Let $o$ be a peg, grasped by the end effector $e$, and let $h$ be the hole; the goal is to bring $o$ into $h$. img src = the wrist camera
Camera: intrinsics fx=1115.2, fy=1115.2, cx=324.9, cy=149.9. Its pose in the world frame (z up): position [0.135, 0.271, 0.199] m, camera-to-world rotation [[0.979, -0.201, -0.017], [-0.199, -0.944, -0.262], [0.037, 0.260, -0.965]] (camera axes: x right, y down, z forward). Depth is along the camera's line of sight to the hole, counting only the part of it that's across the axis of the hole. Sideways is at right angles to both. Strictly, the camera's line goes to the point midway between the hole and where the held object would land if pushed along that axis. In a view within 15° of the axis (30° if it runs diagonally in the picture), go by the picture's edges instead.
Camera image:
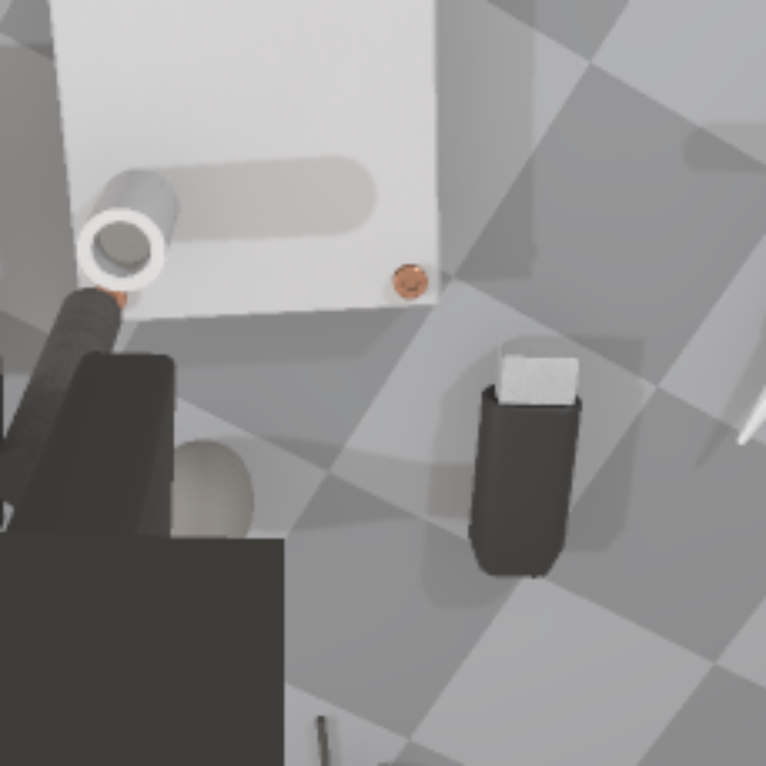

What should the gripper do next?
Swing the peg's tail end 6° towards the camera, pivoting on its tip. Move the peg 1.2 mm away from the camera. Then guide it straight in.
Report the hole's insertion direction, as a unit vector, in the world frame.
[0.00, 0.00, -1.00]
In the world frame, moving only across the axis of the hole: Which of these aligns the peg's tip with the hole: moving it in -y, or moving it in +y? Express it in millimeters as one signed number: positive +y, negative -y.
-1.3
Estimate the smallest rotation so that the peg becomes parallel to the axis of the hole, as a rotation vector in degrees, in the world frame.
[-6, 3, 0]
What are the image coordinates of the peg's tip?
(91, 315)
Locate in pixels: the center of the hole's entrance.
(121, 250)
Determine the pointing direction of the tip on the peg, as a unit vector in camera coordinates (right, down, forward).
[-0.01, -0.36, 0.93]
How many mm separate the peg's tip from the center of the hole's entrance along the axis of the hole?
27.8 mm
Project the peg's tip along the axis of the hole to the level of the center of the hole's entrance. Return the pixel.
(121, 242)
